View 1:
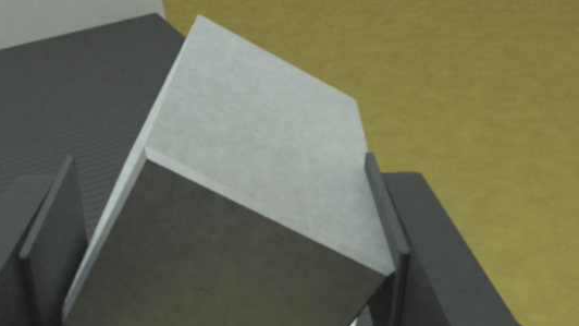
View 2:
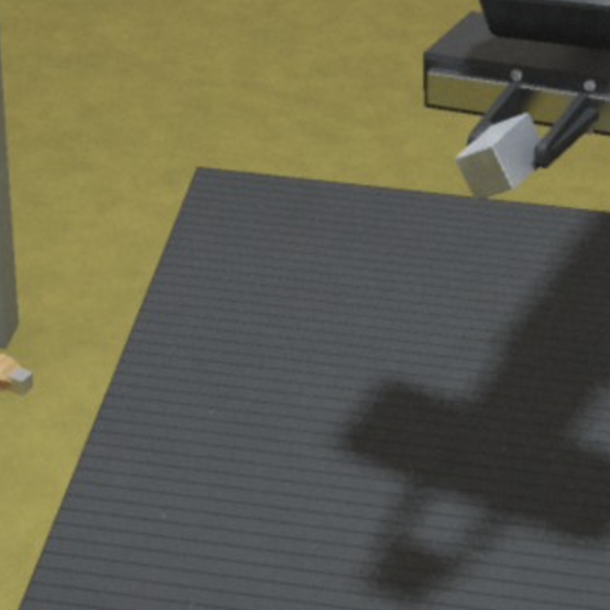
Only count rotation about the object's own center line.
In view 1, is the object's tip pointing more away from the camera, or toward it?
away
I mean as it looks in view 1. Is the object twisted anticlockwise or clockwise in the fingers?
clockwise
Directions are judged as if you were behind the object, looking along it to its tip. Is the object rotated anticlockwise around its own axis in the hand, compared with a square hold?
no
